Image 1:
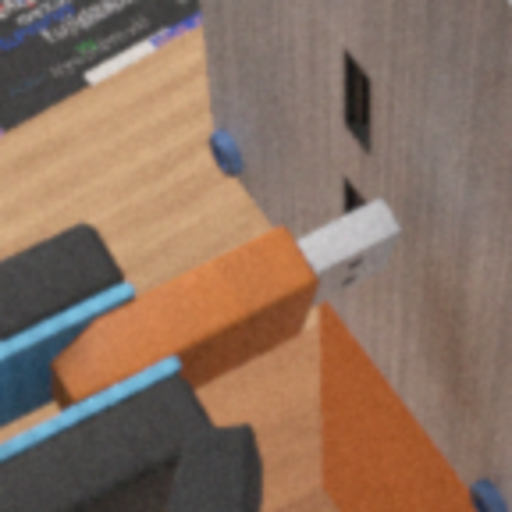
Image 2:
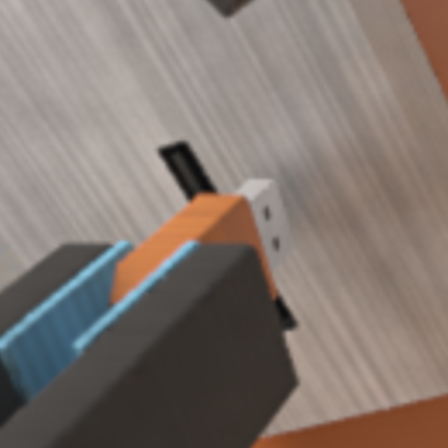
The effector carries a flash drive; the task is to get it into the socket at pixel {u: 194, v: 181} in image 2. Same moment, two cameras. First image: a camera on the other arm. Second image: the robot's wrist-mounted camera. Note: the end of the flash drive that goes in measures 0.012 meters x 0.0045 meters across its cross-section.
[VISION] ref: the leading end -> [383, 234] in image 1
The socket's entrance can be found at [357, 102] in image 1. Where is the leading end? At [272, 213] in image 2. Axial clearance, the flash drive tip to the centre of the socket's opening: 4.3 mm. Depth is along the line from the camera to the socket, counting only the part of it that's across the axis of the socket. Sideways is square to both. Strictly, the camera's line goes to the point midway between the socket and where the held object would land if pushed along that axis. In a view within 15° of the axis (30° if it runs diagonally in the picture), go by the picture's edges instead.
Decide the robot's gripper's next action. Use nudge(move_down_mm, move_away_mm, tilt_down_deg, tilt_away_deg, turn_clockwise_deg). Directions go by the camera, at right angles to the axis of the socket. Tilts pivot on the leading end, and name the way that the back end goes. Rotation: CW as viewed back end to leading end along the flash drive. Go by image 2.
nudge(-11.3, 9.1, 0, 0, -15)
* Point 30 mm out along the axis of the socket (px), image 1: [125, 214]
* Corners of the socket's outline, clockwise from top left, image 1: [345, 49], [370, 80], [368, 154], [344, 123]
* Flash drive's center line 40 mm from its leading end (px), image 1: [74, 394]
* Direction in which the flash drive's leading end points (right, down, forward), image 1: [0.83, -0.48, 0.29]
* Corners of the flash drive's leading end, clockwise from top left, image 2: [248, 178], [276, 178], [296, 247], [269, 247]
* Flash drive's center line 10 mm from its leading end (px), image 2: [245, 240]
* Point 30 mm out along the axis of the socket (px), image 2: [93, 263]
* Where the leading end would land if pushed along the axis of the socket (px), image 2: [283, 203]
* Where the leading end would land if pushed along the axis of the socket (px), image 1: [415, 218]
